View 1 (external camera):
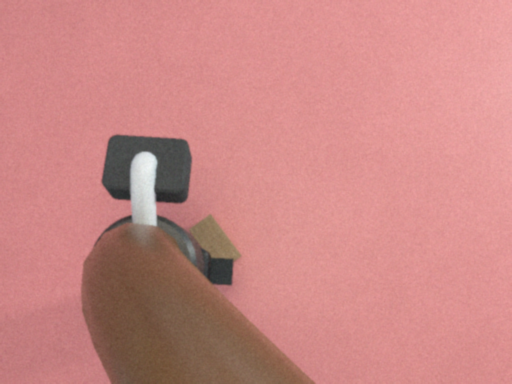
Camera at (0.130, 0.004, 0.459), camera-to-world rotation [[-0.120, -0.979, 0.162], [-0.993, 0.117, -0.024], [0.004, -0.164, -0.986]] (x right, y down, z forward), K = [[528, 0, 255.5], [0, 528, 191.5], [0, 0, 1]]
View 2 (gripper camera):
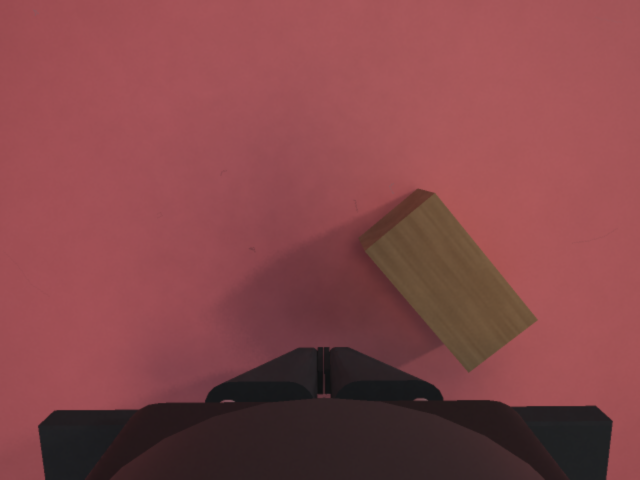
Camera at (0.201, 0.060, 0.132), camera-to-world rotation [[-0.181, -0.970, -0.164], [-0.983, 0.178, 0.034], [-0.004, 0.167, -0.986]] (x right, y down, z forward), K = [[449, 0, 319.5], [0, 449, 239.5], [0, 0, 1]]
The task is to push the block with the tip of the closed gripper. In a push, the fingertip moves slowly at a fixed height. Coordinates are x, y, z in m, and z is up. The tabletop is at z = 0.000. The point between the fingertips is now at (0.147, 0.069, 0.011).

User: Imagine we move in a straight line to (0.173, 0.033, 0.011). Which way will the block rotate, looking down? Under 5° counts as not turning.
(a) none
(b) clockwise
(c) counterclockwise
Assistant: b
